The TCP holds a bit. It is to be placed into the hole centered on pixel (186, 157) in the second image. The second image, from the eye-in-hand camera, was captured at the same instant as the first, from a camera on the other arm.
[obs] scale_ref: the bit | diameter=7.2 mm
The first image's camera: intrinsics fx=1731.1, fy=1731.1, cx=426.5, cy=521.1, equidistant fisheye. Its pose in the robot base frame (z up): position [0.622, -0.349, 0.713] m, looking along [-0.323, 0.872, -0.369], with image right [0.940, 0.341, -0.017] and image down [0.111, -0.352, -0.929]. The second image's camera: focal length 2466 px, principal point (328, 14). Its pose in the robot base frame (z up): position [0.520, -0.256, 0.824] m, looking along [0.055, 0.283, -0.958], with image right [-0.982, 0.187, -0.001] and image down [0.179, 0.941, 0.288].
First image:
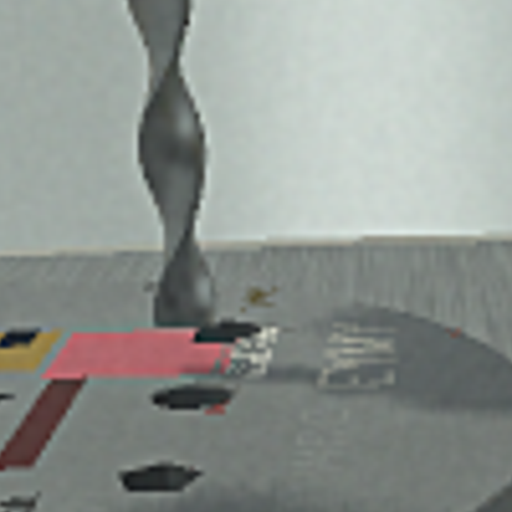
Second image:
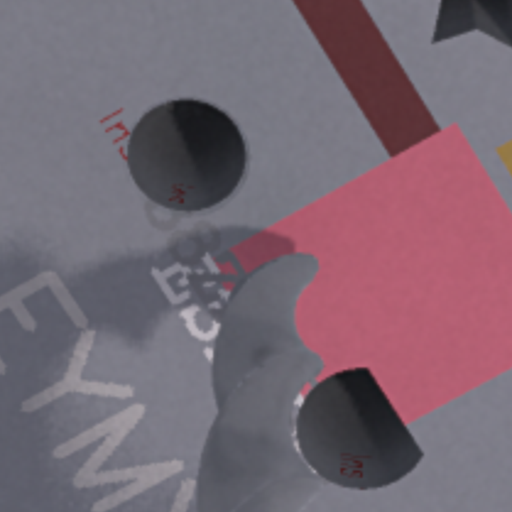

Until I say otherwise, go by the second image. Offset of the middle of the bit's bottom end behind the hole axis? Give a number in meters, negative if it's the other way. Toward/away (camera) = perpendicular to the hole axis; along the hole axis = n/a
0.0067
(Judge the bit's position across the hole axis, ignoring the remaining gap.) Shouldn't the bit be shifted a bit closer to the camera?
Yes
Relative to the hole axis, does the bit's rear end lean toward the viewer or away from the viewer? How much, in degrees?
Toward, 2.8°
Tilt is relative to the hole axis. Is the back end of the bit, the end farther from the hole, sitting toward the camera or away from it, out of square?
Toward the camera
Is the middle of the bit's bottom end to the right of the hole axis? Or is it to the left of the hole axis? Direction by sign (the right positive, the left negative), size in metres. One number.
0.0070
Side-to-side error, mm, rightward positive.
7.0 mm
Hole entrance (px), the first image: (193, 395)
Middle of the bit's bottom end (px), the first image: (187, 323)
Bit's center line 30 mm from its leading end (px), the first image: (163, 45)
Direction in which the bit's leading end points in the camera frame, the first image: [0.04, 0.91, 0.41]
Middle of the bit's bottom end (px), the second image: (273, 283)
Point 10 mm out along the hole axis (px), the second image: (177, 209)
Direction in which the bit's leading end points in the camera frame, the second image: [0.00, -0.24, 0.97]
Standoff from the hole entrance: 0.0051 m
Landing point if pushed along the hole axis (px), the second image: (275, 255)
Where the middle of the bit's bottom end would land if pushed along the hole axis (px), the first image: (190, 369)
